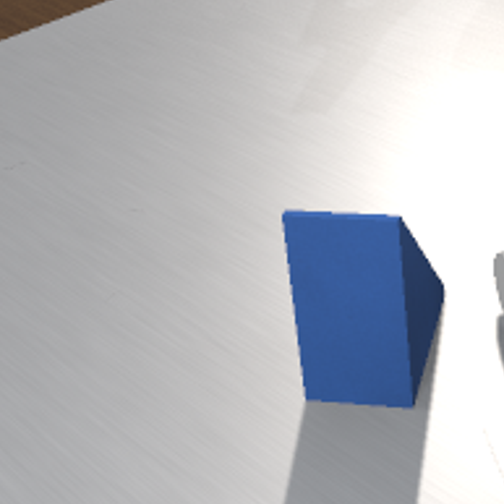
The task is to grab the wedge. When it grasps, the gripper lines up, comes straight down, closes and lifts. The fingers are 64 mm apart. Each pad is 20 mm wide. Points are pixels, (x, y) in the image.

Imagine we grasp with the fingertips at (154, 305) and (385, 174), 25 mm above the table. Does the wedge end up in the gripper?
No.
